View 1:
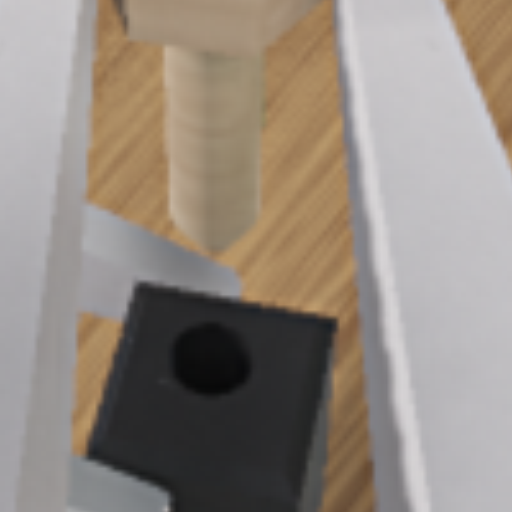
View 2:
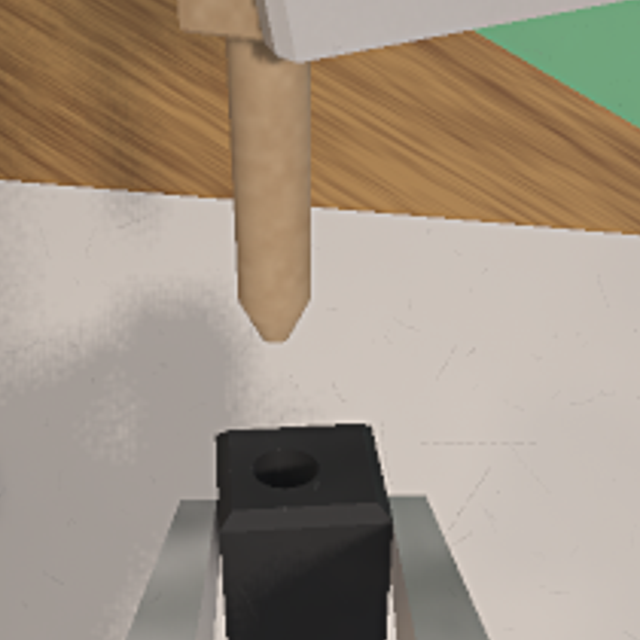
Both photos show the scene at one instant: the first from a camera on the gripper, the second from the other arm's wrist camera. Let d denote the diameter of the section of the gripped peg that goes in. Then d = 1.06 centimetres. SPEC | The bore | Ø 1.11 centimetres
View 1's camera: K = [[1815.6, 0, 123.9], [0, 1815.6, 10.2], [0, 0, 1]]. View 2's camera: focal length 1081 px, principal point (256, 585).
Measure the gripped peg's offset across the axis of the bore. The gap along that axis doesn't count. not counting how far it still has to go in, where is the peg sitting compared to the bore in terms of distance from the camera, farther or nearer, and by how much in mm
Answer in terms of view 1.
farther, 1 mm
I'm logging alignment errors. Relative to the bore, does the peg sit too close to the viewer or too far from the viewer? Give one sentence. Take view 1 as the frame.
It sits too far from the viewer.
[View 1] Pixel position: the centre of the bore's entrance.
(211, 359)
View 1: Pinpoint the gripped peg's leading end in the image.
(215, 239)
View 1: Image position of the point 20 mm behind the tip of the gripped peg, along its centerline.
(214, 131)
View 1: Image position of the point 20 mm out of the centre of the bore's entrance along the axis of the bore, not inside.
(210, 266)
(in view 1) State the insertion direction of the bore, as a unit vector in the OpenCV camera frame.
[0.04, 0.69, 0.72]
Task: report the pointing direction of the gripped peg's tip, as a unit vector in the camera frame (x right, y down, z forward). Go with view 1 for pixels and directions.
[0.04, 0.69, 0.72]
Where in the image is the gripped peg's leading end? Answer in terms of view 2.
(275, 336)
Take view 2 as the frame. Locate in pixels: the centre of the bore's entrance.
(285, 468)
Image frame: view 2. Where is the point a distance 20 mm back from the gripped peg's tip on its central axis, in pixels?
(272, 206)
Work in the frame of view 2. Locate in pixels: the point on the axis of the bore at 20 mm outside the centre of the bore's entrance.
(283, 361)
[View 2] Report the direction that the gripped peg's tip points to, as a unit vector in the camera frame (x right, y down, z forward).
[0.03, 0.74, 0.67]
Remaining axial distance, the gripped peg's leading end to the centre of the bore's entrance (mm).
24 mm
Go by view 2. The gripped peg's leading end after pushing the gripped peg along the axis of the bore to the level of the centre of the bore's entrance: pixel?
(278, 467)
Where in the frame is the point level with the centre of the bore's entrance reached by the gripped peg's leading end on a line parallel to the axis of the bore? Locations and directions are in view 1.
(215, 352)
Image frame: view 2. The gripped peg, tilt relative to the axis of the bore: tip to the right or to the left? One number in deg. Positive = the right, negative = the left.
0.0
